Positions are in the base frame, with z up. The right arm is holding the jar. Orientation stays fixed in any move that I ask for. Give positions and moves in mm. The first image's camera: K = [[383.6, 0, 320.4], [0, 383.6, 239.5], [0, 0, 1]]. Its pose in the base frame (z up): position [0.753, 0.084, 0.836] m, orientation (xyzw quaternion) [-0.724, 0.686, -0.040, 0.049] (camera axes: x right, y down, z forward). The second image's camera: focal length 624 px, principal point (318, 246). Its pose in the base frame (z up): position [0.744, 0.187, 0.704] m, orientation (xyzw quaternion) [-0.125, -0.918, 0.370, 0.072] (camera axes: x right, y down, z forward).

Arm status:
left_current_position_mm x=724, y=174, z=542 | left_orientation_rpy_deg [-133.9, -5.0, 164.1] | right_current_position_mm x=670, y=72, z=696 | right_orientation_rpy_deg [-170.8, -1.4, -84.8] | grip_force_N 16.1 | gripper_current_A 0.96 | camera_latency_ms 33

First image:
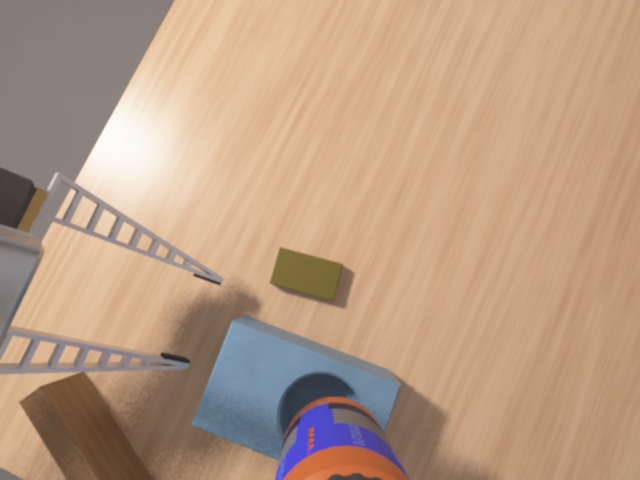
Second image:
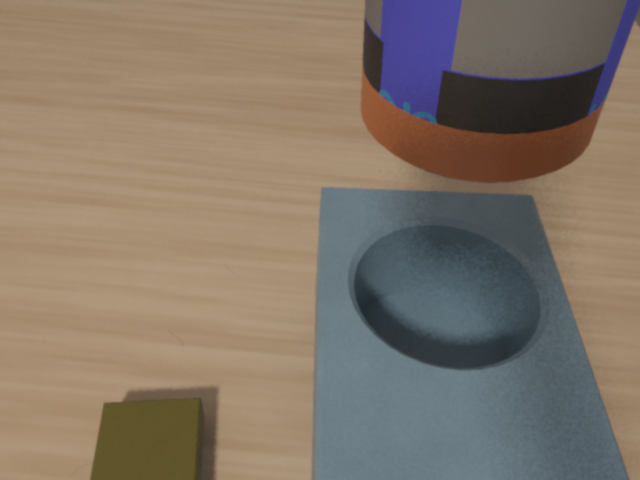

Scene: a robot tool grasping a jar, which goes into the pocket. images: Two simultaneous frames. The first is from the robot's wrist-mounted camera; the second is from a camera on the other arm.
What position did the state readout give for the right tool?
x=670, y=72, z=696
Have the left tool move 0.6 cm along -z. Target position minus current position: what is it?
x=0, y=0, z=-6
